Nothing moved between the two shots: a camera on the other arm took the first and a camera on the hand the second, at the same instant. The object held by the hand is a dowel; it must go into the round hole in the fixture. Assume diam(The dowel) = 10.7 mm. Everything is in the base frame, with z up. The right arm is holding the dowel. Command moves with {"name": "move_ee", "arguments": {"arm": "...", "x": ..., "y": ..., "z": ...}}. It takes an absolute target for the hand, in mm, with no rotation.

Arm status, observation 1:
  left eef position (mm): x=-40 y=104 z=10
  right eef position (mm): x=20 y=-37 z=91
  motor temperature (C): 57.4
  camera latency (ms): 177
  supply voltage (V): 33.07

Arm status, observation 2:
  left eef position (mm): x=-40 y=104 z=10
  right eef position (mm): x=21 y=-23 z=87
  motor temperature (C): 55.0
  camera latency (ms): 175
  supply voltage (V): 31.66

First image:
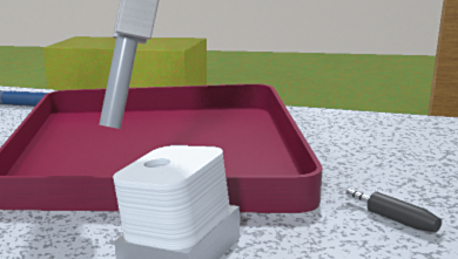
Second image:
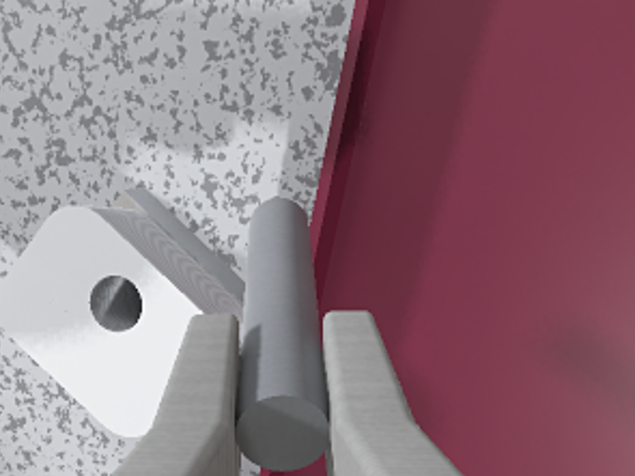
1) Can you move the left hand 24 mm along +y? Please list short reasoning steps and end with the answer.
Now at x=-40 y=104 z=10
Move by x=0 y=24 z=0
x: -40 + 0 = -40
y: 104 + 24 = 128
z: 10 + 0 = 10
So: {"name": "move_ee", "arguments": {"arm": "left", "x": -40, "y": 128, "z": 10}}
